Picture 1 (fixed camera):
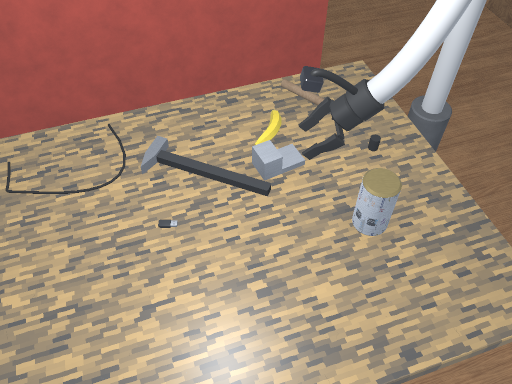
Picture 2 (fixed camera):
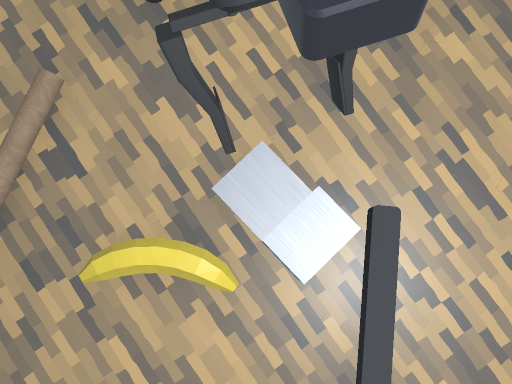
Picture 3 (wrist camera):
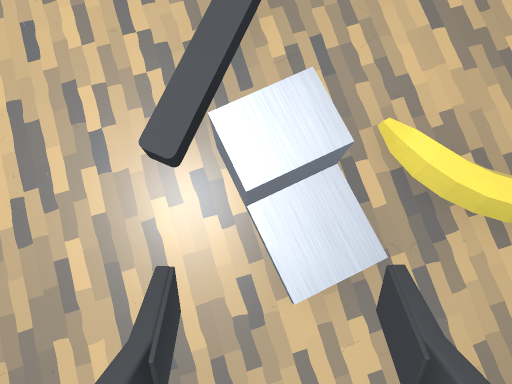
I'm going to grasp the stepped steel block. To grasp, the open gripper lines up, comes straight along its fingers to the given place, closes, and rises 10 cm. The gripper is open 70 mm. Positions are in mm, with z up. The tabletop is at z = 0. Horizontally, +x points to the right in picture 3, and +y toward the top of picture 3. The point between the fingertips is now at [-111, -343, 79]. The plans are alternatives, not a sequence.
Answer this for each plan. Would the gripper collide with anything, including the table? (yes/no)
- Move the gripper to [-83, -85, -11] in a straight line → yes
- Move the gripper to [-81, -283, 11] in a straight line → yes
